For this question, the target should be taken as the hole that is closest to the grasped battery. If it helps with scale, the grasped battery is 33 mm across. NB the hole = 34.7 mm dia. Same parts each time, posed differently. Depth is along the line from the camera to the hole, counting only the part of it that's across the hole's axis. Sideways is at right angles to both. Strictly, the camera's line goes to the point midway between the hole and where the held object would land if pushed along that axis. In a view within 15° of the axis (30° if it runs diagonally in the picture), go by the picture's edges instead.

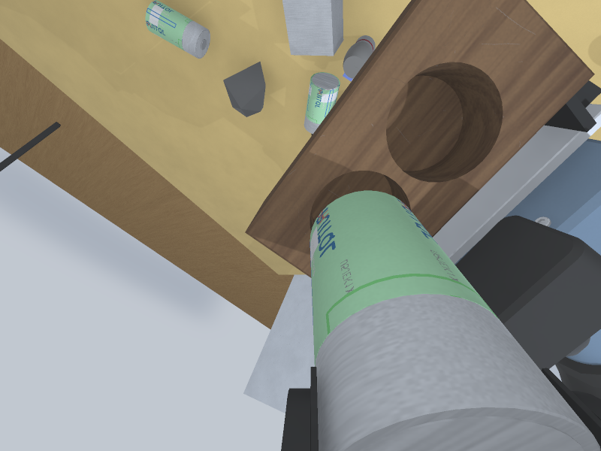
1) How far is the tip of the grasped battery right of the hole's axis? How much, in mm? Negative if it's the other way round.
-1.8
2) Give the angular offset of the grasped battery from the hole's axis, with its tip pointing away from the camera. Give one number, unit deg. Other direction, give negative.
-7
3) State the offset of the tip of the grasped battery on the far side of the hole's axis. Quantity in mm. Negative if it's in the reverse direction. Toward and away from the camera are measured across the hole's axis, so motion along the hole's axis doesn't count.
1.9
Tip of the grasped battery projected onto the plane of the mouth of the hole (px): (357, 228)
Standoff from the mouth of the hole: 11.0 mm

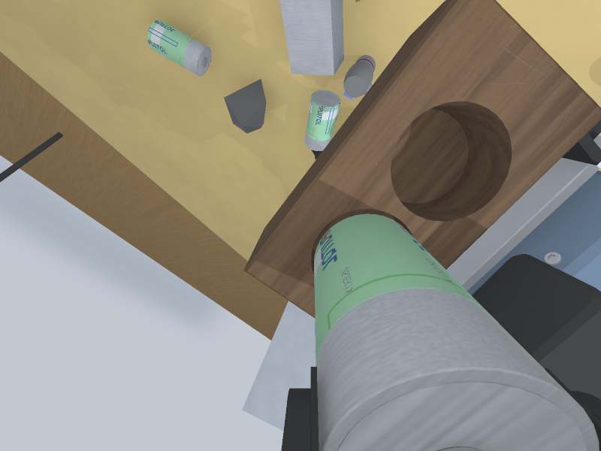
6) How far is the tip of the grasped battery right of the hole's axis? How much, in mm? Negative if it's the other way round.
0.0
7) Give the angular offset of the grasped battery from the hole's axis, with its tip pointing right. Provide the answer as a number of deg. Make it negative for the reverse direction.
0
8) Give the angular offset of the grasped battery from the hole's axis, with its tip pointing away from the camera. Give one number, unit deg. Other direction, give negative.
0
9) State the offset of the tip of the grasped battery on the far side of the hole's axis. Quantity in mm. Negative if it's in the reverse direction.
0.0
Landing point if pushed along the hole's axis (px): (363, 259)
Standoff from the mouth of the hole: 2.2 mm
